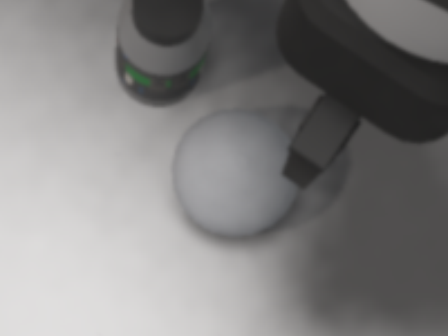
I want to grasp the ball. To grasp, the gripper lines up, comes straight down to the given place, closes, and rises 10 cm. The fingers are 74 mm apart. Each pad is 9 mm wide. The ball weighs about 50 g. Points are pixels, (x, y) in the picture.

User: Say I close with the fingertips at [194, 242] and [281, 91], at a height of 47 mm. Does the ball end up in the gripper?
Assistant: No
